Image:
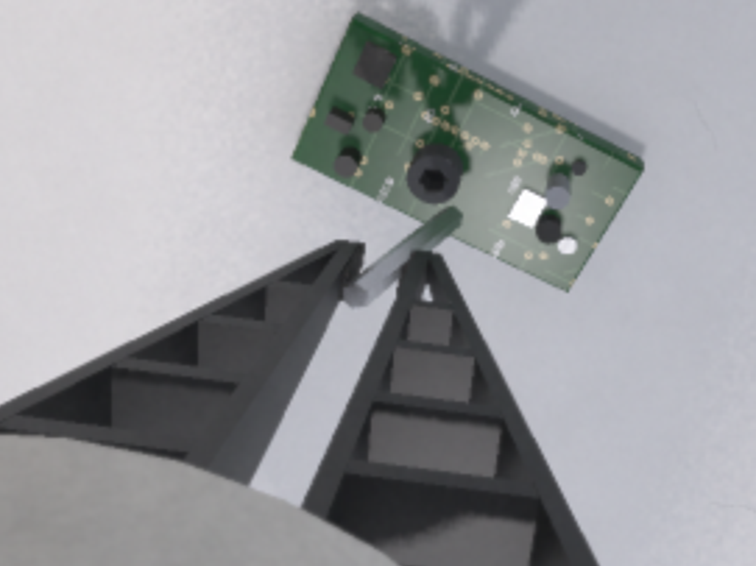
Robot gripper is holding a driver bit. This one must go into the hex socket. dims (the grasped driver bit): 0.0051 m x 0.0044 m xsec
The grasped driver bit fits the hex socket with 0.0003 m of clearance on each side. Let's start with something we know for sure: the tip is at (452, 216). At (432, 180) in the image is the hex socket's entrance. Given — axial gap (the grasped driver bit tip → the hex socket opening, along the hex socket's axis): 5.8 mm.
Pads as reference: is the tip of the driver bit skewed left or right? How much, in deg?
right, 14.1 degrees
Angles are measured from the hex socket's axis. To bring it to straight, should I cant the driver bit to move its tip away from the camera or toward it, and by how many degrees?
Tip toward the camera, 2.8°
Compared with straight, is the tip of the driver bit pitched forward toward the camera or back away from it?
The tip is pitched back away from the camera.
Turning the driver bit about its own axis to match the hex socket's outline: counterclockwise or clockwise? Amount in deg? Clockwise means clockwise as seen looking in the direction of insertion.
Hard to tell from this view: probably between 40.0 degrees clockwise and 10.0 degrees clockwise. I'd look again from closer, or from another side.
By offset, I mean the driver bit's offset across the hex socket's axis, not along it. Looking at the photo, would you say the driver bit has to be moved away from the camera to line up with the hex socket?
No
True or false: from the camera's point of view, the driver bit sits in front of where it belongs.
False
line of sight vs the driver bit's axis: 25.7 degrees
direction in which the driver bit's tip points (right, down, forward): [0.27, -0.33, 0.90]
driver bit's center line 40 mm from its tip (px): (372, 282)
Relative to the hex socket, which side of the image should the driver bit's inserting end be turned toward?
Left
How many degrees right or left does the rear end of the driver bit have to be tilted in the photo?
14.8° right.
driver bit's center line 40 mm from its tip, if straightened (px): (427, 312)
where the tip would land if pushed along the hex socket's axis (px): (455, 205)
